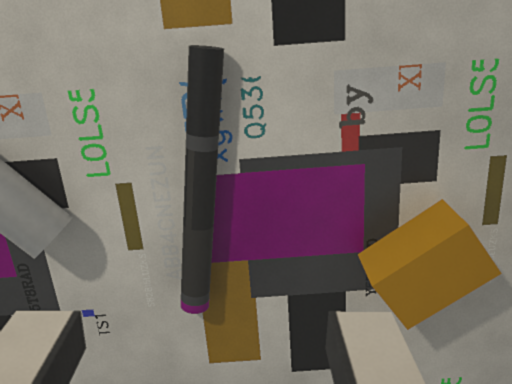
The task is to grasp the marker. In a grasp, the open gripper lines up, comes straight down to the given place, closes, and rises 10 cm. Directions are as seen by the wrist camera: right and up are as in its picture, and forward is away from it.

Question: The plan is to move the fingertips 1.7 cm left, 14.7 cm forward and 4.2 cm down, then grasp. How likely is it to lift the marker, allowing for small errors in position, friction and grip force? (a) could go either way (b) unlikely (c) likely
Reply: b

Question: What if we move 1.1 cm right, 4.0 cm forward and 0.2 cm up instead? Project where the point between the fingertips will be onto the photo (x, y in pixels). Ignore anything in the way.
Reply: [249, 289]

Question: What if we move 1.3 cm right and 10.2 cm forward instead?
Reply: [257, 265]

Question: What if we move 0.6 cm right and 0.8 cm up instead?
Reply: [227, 298]
